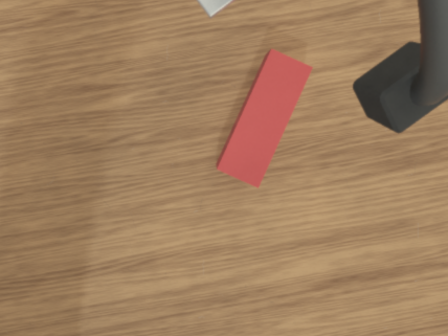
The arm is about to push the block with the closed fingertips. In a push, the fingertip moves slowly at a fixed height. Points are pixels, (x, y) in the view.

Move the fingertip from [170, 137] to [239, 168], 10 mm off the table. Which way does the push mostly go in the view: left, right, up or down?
right

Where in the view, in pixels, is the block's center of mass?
[262, 117]

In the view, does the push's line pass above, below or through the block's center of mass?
Below it

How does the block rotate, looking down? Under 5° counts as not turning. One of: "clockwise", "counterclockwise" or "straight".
counterclockwise
